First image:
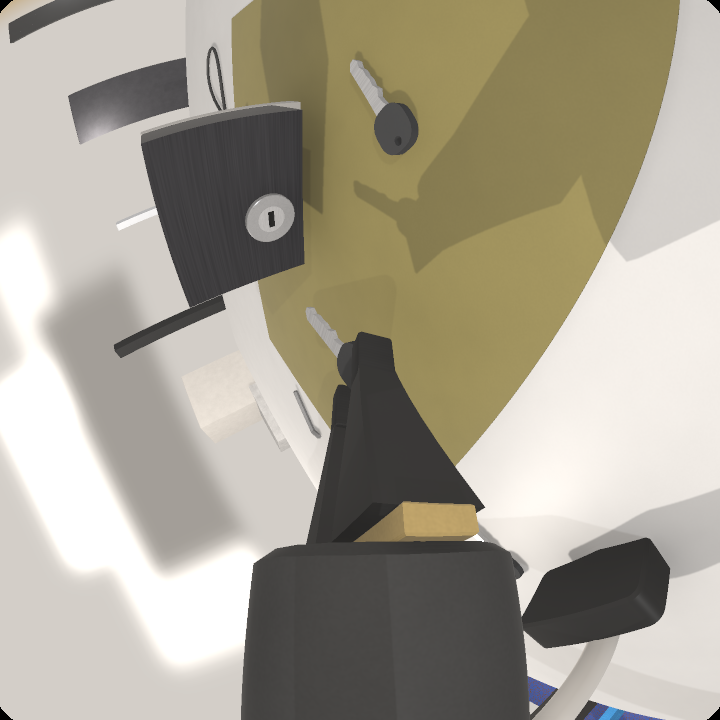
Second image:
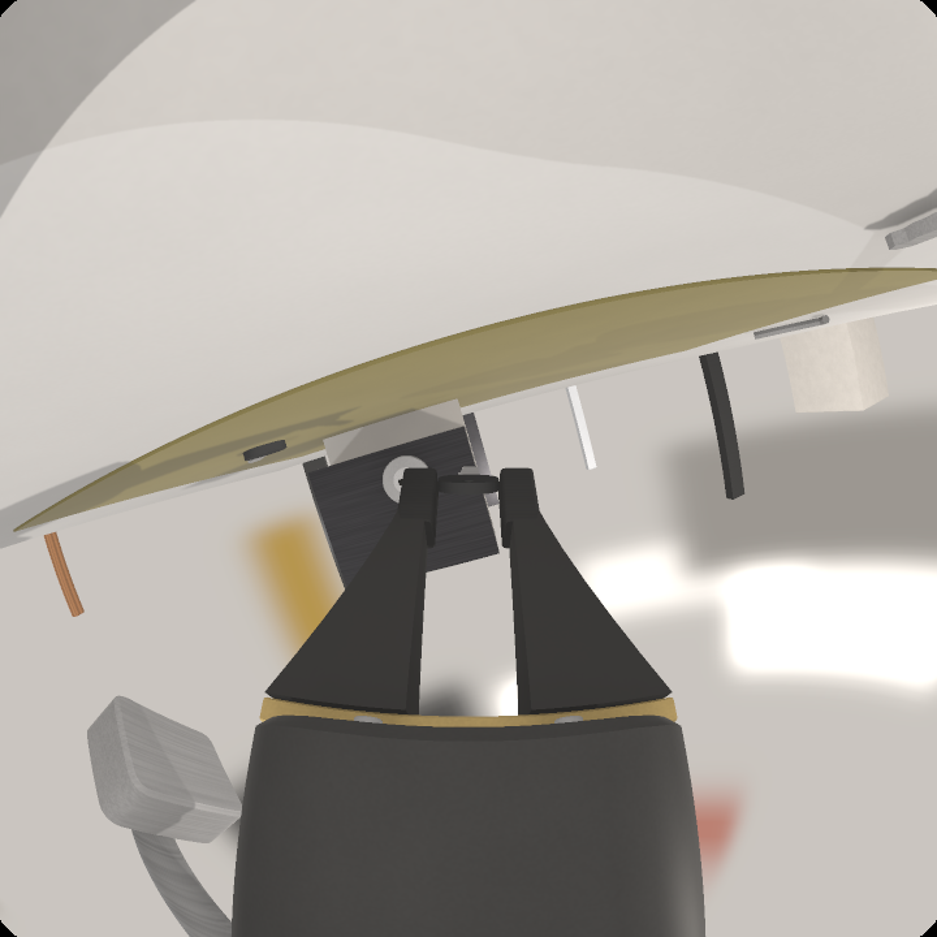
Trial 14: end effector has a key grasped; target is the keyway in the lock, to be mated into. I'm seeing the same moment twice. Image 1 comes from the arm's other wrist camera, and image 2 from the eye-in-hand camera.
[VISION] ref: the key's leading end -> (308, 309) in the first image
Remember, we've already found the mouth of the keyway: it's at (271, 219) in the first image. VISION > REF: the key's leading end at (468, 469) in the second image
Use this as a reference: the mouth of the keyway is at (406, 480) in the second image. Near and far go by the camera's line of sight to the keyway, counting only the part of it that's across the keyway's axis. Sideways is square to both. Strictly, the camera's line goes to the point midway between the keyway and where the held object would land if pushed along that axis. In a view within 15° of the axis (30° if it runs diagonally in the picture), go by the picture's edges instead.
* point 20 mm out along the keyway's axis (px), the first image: (287, 234)
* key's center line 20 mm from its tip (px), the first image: (328, 334)
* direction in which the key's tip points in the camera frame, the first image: [-0.57, -0.68, 0.47]
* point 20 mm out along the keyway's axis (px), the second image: (400, 486)
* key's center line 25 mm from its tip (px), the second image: (468, 477)
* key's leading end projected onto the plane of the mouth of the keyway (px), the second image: (468, 461)
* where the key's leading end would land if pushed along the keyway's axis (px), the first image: (278, 272)
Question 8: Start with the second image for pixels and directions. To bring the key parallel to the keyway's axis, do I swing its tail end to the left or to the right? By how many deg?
0 deg
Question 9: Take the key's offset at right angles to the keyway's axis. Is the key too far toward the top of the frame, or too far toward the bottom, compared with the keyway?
Too far toward the top
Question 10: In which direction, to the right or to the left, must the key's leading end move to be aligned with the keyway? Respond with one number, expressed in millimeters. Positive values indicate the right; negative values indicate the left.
-32.9
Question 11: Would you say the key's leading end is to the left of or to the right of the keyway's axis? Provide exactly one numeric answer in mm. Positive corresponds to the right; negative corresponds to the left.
32.9
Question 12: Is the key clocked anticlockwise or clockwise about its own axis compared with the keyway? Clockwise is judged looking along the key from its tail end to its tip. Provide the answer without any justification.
clockwise
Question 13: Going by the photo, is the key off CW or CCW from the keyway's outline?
It's off 16° CW.
